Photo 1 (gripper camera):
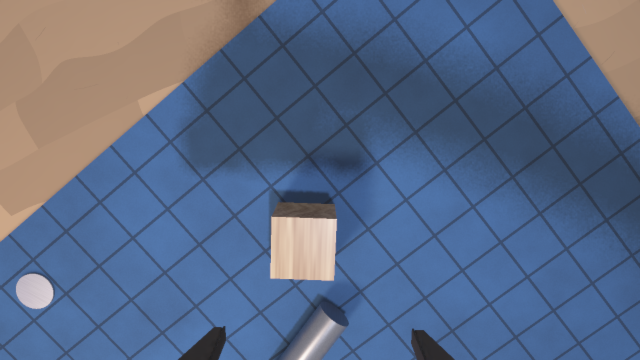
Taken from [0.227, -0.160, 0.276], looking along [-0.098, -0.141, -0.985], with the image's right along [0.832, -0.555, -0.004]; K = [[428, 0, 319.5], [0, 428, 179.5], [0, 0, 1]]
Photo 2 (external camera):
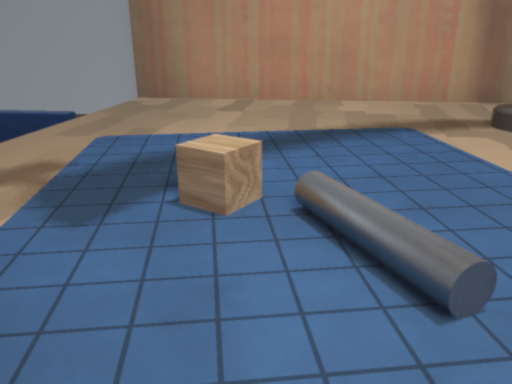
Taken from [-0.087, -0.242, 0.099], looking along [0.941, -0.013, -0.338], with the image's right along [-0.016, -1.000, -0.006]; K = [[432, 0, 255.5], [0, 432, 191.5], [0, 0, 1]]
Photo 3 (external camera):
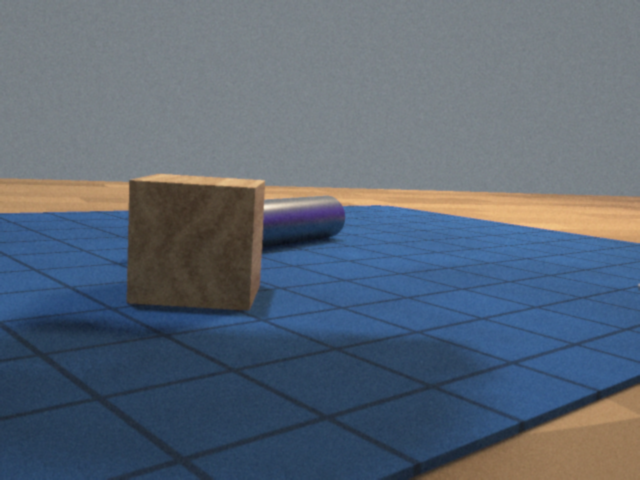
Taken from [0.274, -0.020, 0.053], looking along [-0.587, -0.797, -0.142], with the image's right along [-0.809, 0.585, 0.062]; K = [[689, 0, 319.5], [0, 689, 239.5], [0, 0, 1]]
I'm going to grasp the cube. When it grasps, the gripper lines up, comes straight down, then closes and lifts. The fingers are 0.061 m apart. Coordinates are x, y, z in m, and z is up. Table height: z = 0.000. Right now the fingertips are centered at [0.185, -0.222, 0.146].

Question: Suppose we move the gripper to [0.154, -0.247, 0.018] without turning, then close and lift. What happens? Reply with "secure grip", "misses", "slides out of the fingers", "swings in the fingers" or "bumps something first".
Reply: misses

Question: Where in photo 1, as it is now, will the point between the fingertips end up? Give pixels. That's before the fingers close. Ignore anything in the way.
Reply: [300, 284]
